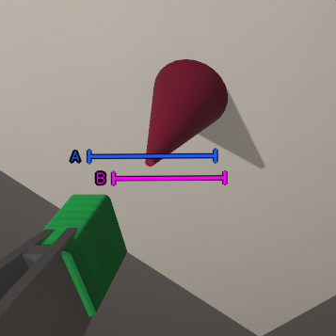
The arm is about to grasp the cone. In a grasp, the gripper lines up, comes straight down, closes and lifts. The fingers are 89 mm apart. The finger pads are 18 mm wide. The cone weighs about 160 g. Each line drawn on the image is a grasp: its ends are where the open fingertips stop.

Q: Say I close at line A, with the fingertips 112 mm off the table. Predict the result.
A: It's held firmly, and lifts cleanly.
